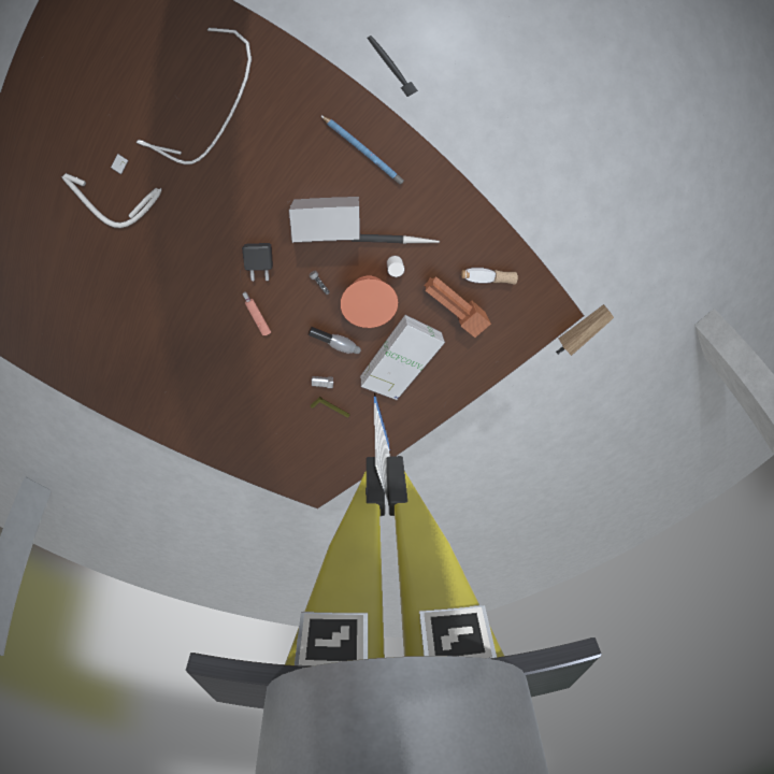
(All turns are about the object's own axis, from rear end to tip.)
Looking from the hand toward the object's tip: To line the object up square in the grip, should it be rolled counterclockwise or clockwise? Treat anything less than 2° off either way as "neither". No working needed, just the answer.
clockwise

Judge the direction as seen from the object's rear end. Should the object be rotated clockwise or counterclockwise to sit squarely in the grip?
clockwise

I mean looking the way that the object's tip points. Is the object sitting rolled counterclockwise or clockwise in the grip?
counterclockwise

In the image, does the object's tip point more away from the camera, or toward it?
away
